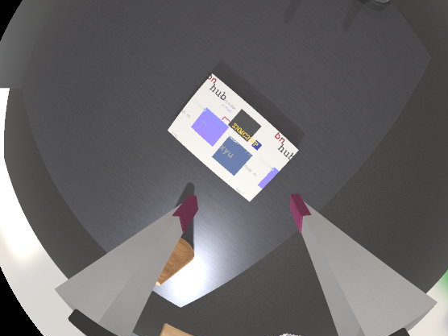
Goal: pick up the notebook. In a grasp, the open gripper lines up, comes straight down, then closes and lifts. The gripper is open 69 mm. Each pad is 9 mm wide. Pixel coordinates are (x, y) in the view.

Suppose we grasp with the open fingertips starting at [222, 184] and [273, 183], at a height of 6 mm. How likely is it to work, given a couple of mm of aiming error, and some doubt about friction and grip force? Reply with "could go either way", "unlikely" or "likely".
unlikely
